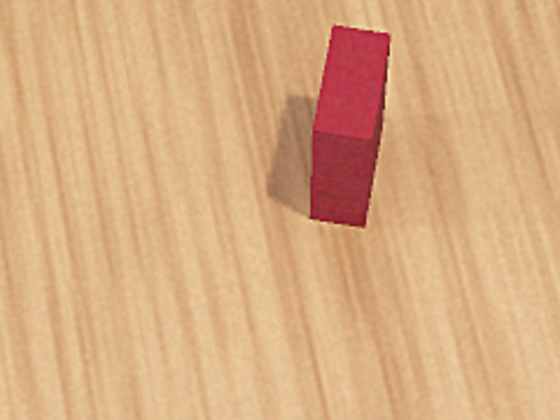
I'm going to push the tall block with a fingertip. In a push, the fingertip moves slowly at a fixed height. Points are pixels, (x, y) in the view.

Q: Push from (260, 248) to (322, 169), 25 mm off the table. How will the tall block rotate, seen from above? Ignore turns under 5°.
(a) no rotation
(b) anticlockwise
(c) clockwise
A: a
